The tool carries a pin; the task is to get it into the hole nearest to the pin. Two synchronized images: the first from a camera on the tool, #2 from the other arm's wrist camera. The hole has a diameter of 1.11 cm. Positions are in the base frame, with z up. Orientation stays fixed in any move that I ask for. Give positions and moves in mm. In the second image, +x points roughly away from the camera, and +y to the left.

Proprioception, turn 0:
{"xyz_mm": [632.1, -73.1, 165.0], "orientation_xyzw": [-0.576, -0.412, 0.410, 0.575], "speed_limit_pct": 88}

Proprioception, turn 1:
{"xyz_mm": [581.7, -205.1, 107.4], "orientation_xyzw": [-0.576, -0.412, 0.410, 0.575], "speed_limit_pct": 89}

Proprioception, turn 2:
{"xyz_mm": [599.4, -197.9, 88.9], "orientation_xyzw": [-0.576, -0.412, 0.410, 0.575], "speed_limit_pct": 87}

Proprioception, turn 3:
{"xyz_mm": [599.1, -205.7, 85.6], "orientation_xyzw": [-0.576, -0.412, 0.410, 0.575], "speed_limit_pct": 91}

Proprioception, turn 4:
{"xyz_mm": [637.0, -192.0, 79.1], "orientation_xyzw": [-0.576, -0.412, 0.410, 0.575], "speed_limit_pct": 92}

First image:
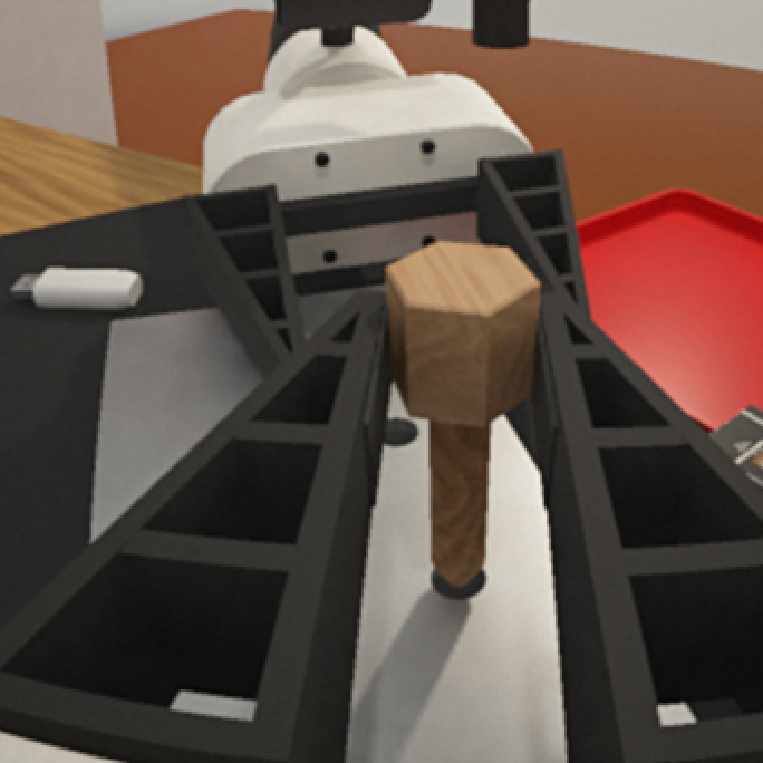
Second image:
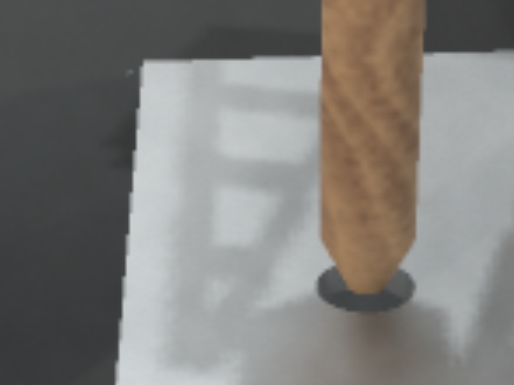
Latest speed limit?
92%
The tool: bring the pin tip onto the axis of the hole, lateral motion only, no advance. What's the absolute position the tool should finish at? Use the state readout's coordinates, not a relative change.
[636.9, -191.9, 79.1]
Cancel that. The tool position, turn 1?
[581.7, -205.1, 107.4]
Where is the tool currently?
[637.0, -192.0, 79.1]
